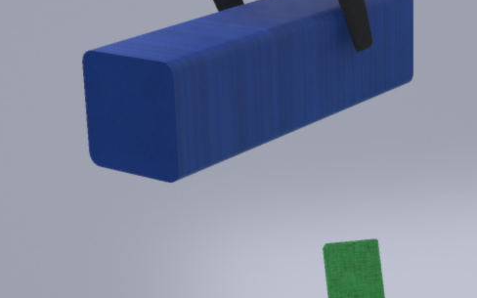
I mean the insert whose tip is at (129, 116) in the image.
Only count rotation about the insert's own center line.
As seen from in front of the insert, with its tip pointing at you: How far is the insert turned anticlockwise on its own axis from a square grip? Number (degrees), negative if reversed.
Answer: -22
